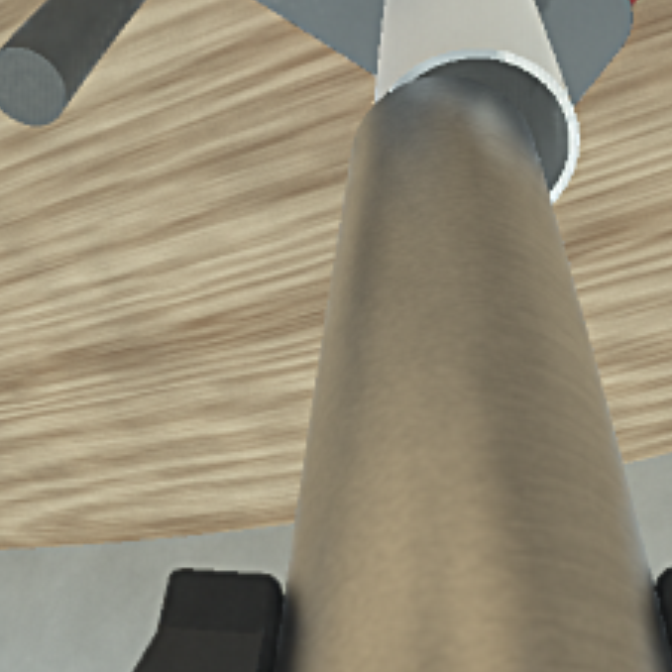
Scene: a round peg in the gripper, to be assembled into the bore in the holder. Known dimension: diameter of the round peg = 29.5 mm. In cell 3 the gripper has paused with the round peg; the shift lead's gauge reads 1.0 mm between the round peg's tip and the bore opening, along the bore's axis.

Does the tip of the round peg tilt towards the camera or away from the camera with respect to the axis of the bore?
Away
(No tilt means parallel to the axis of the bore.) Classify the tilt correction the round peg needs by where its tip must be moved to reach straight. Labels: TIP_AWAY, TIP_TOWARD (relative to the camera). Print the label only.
TIP_TOWARD
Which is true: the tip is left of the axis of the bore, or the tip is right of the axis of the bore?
Left
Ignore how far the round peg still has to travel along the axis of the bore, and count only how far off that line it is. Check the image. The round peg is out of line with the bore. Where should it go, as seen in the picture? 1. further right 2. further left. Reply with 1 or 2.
1
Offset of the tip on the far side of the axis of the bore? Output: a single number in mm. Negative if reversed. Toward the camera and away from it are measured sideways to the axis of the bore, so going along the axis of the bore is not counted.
1.9
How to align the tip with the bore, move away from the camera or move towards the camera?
Towards
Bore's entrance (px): [475, 146]
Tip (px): [443, 163]
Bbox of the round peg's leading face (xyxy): [350, 75, 535, 244]
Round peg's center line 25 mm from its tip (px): [448, 239]
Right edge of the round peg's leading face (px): [535, 155]
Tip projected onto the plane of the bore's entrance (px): [443, 160]
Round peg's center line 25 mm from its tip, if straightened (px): [447, 248]
